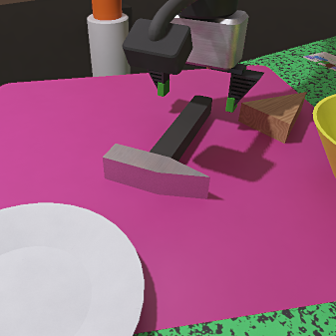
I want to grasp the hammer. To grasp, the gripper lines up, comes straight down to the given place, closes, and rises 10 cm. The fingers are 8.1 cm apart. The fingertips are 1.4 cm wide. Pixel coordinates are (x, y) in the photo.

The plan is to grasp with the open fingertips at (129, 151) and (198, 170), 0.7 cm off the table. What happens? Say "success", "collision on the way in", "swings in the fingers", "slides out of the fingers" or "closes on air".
success
